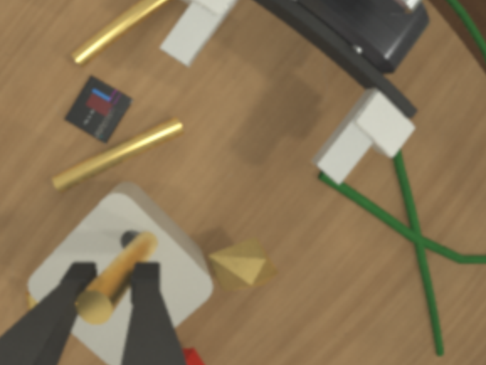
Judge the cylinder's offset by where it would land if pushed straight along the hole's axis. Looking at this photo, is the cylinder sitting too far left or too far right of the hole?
It's sitting too far right.
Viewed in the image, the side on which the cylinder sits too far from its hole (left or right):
Right
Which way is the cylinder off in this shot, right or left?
It's off to the right.
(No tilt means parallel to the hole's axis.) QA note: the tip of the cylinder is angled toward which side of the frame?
Right
